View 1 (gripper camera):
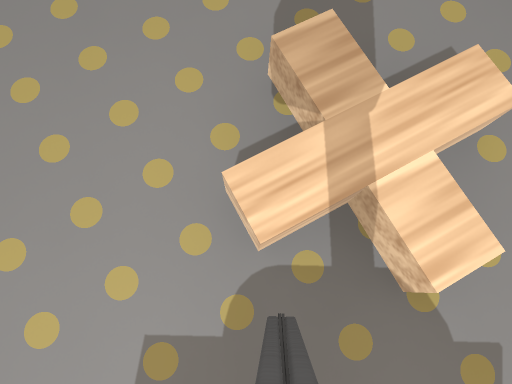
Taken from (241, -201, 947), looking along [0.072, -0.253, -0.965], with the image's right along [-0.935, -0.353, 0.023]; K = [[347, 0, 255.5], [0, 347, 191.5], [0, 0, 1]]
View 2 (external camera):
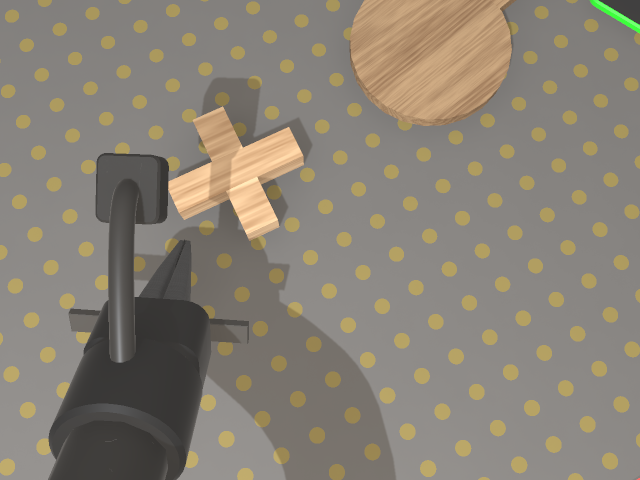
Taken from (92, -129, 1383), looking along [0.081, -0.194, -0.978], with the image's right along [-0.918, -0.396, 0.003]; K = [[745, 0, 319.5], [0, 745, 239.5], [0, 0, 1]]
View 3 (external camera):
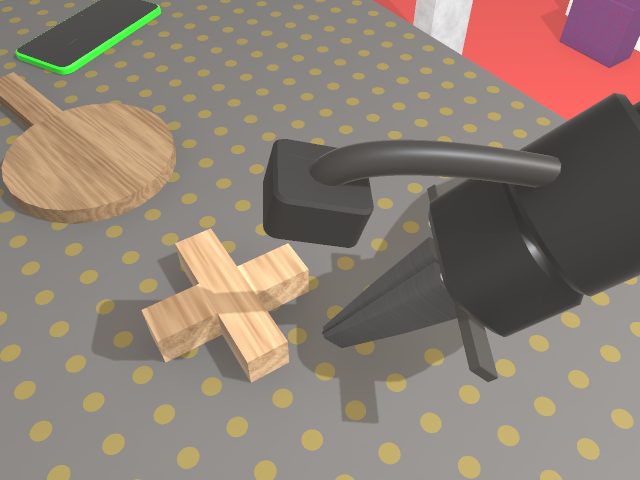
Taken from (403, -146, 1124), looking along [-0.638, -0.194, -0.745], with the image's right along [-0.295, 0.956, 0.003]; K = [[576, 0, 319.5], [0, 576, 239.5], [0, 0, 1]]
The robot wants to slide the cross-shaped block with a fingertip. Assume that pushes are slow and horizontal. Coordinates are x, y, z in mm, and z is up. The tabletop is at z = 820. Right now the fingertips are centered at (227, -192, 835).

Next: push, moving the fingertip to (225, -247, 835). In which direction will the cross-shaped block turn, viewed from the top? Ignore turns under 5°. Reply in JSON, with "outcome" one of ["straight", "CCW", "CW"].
{"outcome": "CW"}
